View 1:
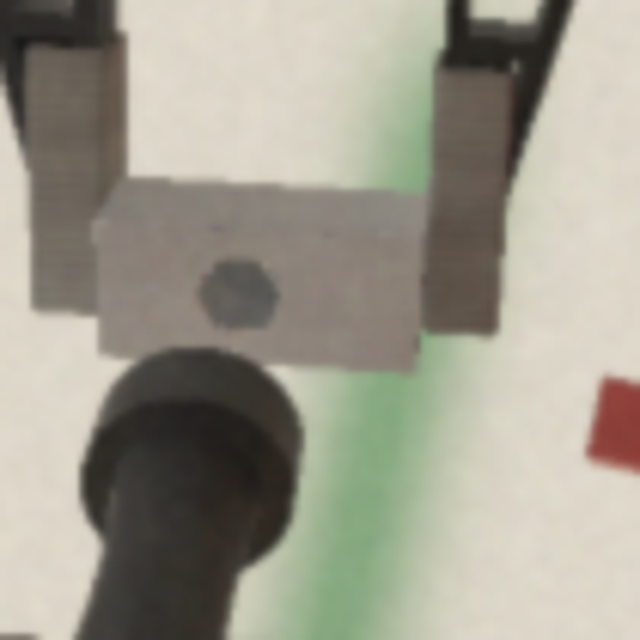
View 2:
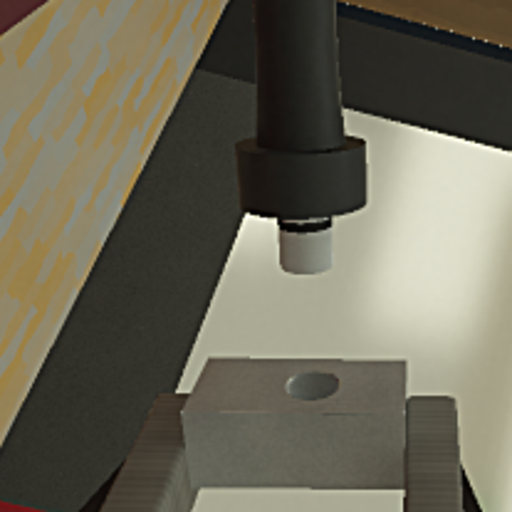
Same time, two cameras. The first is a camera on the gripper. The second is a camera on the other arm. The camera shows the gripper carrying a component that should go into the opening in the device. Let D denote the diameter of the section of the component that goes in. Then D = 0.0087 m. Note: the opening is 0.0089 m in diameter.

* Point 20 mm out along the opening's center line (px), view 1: (217, 368)
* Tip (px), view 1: (213, 381)
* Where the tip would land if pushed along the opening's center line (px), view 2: (312, 384)
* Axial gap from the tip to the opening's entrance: 23.1 mm
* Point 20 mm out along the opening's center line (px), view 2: (308, 283)
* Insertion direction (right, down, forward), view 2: [-0.02, 0.92, 0.39]
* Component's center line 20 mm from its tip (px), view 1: (188, 489)
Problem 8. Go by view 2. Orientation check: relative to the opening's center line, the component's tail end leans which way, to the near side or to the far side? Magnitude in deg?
5.2° to the far side
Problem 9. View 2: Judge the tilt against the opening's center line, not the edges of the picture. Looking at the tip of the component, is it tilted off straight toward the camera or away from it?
Toward
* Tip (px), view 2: (307, 266)
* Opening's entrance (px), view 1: (240, 296)
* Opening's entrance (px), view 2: (313, 384)
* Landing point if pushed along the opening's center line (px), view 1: (240, 296)
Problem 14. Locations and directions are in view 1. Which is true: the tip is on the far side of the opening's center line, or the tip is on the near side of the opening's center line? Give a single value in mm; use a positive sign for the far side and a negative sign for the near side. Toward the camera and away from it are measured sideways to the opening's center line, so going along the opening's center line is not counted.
0.0
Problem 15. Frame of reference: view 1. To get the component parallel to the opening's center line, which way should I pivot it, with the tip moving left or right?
Right
